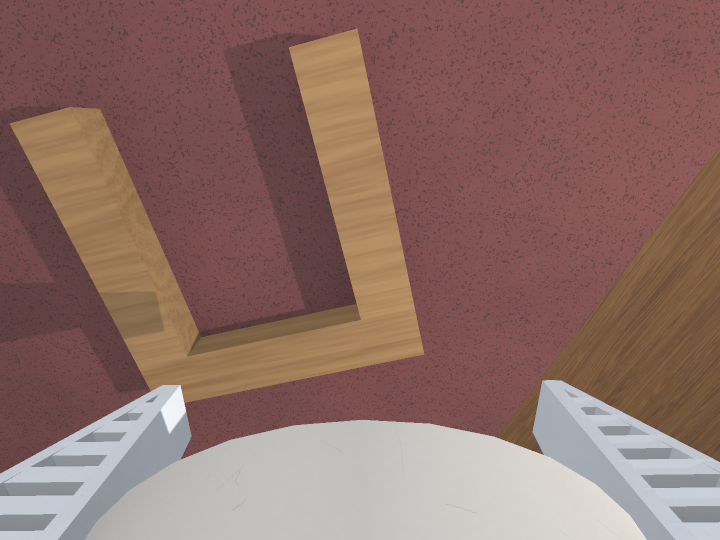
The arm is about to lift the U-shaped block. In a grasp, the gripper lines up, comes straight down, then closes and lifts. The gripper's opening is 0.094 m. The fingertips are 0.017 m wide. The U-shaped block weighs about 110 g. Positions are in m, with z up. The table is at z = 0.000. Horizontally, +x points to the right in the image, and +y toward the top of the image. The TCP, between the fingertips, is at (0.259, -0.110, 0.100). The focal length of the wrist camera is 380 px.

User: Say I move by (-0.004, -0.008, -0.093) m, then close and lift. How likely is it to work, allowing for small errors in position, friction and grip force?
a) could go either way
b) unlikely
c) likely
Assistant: c

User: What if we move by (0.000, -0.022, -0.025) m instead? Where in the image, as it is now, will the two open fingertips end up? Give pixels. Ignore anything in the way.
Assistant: (226, 412) and (495, 408)
